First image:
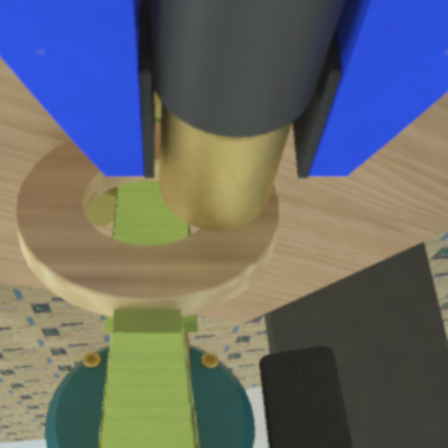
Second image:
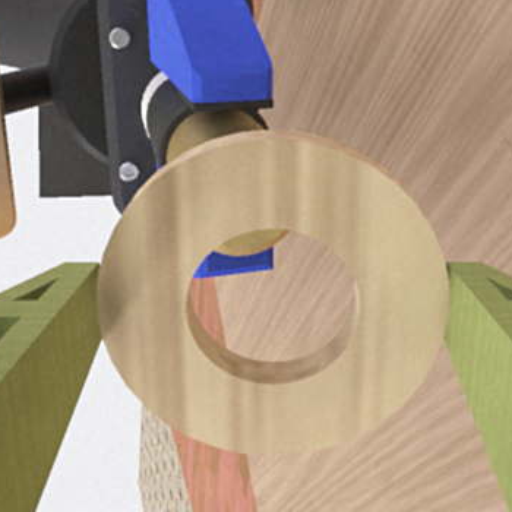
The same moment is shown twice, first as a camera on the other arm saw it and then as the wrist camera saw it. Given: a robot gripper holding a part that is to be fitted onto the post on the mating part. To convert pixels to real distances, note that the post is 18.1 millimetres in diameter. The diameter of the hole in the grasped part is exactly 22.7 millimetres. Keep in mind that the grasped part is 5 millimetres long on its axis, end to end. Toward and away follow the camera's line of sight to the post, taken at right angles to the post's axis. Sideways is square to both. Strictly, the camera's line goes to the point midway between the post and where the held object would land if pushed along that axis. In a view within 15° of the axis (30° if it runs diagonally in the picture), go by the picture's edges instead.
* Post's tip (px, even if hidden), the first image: (213, 189)
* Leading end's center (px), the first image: (148, 199)
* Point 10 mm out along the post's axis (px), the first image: (208, 222)
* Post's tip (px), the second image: (248, 202)
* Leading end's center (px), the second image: (272, 290)
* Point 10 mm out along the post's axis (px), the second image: (266, 230)
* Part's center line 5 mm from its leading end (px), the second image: (272, 309)
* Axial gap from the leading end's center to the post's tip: 6 mm
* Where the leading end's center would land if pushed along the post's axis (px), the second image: (262, 270)
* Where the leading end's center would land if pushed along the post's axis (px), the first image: (148, 178)

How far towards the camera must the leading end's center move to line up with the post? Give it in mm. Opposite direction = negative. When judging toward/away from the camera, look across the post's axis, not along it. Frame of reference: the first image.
+1

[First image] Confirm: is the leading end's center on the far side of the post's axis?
Yes

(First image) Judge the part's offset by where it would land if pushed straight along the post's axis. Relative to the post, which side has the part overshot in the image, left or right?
Left

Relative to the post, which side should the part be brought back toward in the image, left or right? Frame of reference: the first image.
Right

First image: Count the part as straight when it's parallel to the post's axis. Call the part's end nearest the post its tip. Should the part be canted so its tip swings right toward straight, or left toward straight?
Right

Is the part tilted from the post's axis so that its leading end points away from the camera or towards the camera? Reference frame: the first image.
Away

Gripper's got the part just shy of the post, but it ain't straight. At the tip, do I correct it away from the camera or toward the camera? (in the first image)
Toward

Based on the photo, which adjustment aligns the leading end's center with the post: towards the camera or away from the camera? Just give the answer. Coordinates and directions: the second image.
Towards

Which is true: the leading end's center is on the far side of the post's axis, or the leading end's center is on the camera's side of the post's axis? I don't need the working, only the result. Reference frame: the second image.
Far side

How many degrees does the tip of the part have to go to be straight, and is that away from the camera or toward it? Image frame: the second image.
8°, toward the camera

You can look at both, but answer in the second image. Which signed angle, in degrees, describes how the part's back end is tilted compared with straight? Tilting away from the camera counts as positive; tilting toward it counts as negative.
-8°

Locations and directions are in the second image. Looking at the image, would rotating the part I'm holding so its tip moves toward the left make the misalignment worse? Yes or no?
No

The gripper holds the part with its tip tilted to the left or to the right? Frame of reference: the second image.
The tip is tilted to the right.
